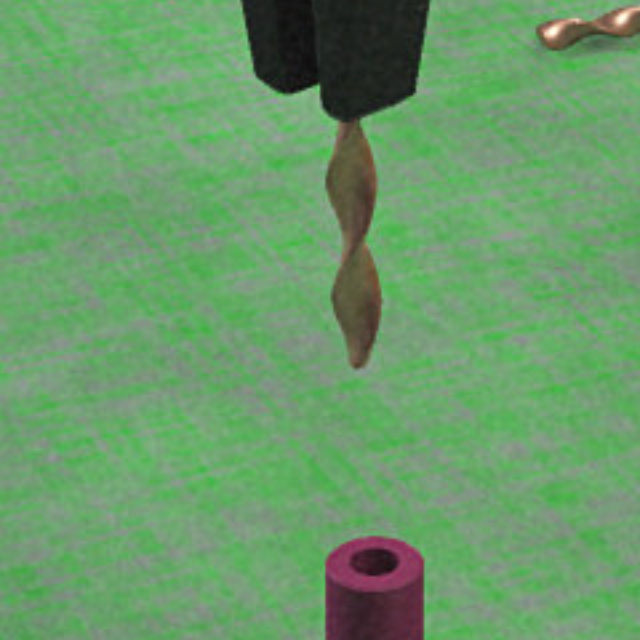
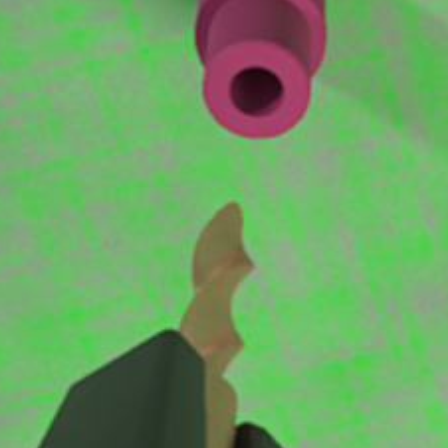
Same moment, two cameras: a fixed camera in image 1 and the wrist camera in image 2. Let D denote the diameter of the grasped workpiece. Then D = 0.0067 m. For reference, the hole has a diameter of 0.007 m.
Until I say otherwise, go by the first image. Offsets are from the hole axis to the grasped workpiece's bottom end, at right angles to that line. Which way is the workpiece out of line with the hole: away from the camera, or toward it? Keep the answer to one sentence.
It is out of line toward the camera.
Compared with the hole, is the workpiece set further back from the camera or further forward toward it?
Further forward
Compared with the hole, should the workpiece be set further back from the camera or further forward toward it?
Further back
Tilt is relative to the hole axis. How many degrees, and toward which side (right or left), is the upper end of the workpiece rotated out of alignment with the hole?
2° to the left
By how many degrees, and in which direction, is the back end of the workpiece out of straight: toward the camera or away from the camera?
2°, away from the camera
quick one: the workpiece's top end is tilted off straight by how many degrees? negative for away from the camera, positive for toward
-2°
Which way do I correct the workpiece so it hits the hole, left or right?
right
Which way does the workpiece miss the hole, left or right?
left
